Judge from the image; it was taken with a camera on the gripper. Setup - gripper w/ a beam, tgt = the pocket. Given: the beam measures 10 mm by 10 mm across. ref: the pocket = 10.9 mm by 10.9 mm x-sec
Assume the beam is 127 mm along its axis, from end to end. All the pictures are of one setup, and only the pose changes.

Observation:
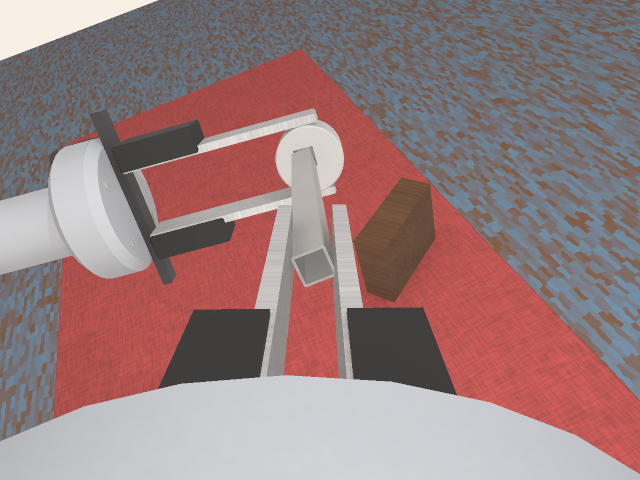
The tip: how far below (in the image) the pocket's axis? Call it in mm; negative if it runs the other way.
-1.5
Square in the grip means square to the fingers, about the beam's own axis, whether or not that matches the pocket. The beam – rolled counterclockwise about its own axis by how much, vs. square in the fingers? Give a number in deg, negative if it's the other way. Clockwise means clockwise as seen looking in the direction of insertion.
22
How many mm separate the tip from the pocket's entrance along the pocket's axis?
Can't tell exactly from nearly end-on: roughly 5 to 33 mm. A look from the side would settle it.

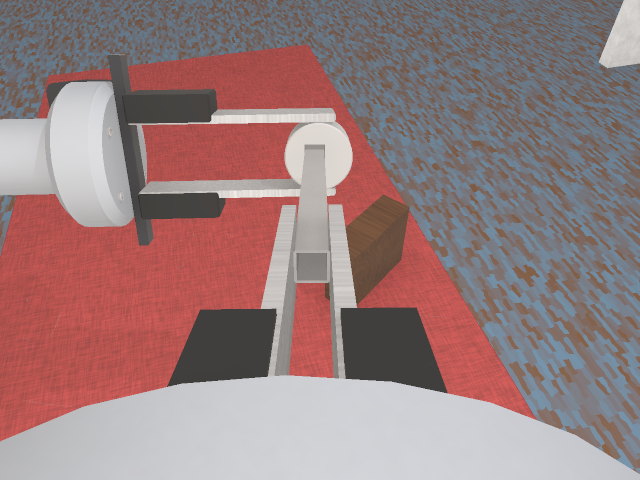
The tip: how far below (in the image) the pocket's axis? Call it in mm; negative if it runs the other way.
0.0
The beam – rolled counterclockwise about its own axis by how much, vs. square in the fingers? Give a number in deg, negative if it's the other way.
0
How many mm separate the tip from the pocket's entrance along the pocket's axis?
Can't tell exactly from nearly end-on: roughly 6 to 34 mm. A look from the side would settle it.

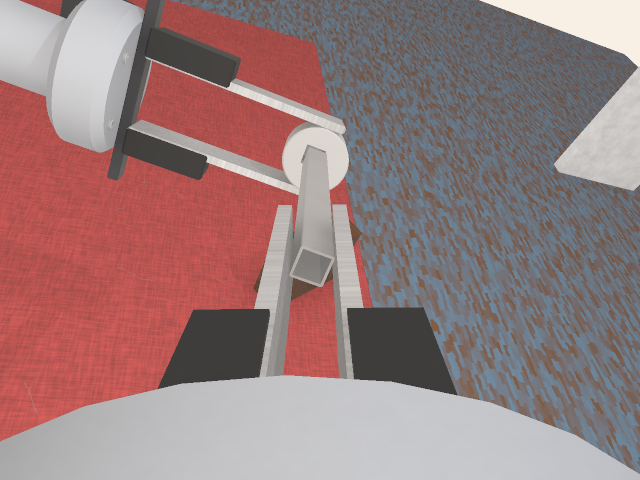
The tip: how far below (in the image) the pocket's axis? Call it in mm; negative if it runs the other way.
-2.4
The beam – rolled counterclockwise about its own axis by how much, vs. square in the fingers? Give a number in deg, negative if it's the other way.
-22
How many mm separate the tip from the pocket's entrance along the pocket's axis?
Can't tell exactly from nearly end-on: roughly 11 to 39 mm. A look from the side would settle it.

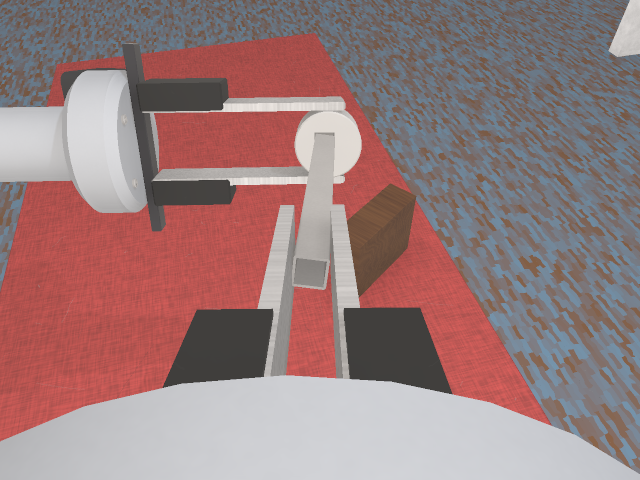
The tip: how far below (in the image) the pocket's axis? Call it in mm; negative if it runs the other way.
-3.1
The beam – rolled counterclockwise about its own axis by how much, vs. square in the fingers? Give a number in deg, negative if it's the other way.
-7
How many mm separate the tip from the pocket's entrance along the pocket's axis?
Can't tell exactly from nearly end-on: roughly 14 to 42 mm. A look from the side would settle it.

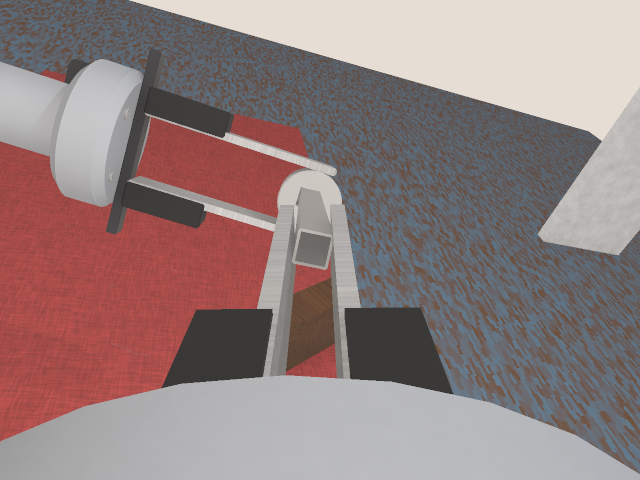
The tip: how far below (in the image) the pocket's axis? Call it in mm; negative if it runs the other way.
-2.4
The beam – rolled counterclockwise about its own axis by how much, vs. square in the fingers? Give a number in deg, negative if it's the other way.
-13
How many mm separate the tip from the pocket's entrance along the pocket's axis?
Can't tell exactly from nearly end-on: roughly 14 to 42 mm. A look from the side would settle it.

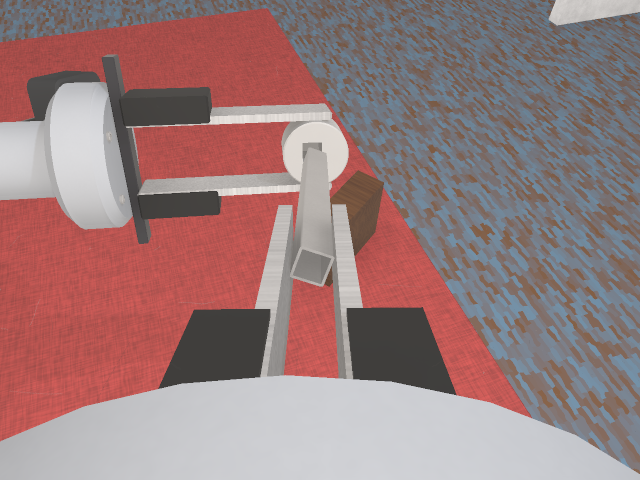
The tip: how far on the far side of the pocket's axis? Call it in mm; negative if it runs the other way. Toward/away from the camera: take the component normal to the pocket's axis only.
-2.3
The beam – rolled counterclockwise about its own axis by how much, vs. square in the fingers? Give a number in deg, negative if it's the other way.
-20
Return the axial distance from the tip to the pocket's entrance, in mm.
19.2 mm

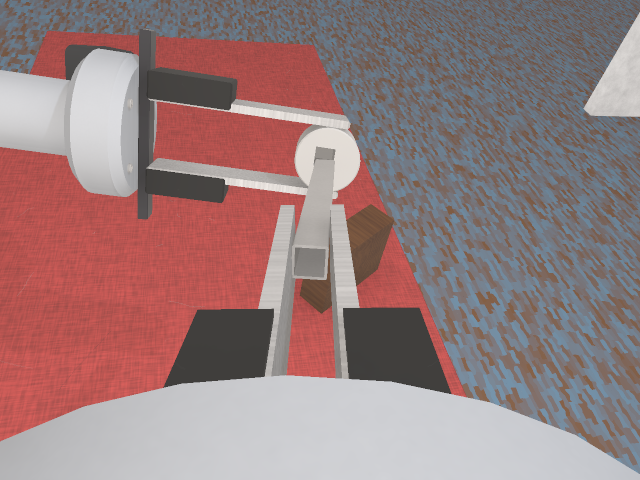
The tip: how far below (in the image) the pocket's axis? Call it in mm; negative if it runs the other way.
1.5
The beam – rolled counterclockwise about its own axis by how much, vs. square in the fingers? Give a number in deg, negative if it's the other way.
-4
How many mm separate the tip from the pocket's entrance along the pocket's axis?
Can't tell exactly from nearly end-on: roughly 16 to 44 mm. A look from the side would settle it.

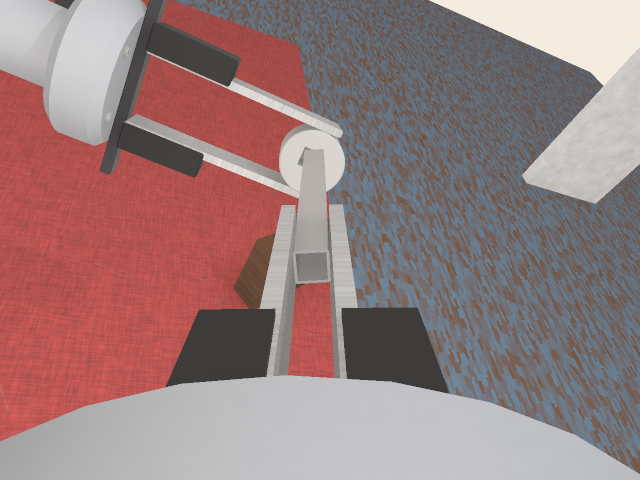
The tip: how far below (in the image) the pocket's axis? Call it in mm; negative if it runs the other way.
-4.2
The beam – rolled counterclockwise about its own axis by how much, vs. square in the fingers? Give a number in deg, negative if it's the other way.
3
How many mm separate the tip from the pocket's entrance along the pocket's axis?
Can't tell exactly from nearly end-on: roughly 13 to 42 mm. A look from the side would settle it.
